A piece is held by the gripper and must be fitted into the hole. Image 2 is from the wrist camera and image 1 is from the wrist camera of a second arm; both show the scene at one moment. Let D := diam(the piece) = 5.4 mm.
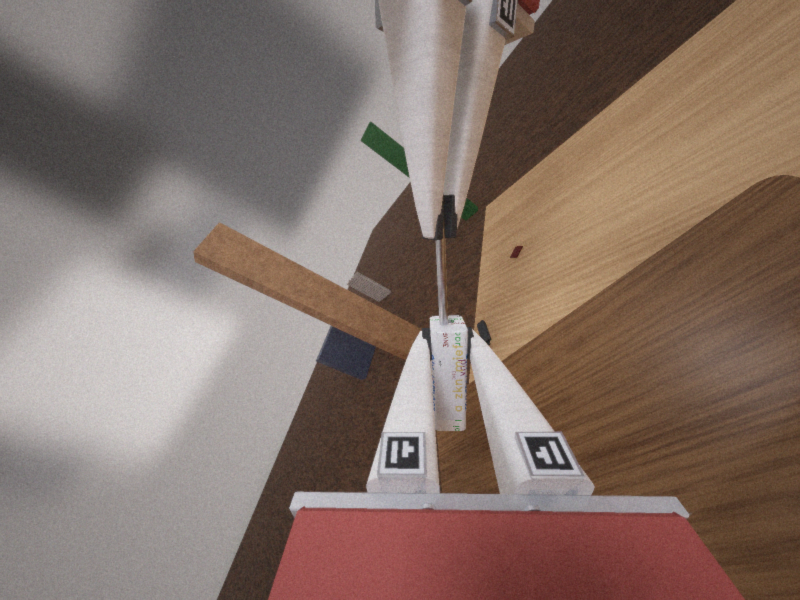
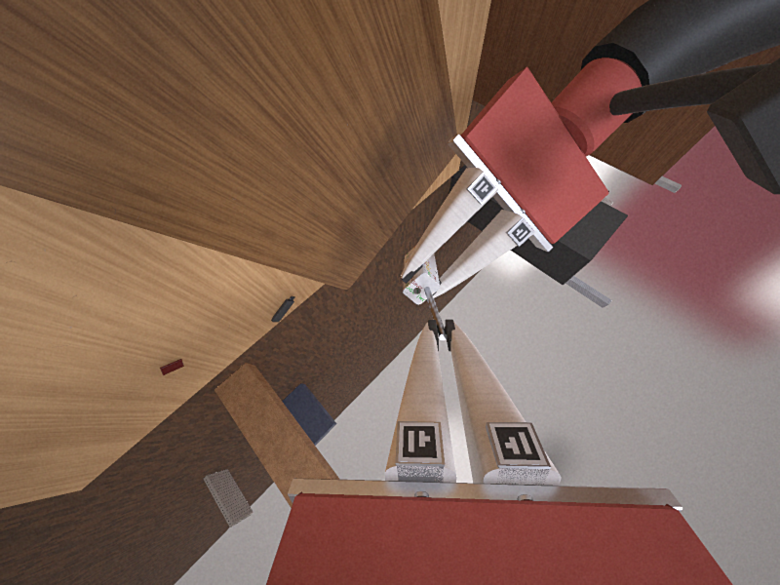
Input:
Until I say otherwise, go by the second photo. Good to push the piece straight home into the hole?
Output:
No. Swing the piece's rear end 6° to the left and 3° away from the viewer, pivoting on its tip. Move the piece 9 mm to the left and 2 mm away from the viewer. Then slide it straight in.
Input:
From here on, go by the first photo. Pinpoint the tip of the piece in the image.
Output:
x=443, y=323
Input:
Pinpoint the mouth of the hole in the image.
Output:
x=449, y=321
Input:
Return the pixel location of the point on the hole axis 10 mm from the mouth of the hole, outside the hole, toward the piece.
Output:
x=449, y=307
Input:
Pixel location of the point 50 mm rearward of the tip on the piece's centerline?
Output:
x=440, y=246
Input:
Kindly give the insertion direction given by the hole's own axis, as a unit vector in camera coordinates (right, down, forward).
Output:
[0.05, 0.95, 0.29]
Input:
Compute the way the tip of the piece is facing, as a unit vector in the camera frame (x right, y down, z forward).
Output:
[0.10, 0.91, 0.40]
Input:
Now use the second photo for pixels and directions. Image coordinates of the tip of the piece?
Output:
x=427, y=289
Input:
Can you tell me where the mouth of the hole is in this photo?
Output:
x=417, y=291
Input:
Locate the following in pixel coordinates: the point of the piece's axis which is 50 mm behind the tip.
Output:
x=438, y=321
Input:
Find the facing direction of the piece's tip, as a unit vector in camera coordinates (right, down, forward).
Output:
[-0.05, -0.49, 0.87]
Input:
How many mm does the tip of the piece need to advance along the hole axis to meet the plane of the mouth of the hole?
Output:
2 mm
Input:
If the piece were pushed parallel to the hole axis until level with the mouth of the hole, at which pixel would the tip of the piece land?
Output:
x=426, y=288
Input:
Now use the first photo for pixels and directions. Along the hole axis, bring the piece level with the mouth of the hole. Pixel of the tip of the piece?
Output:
x=443, y=325
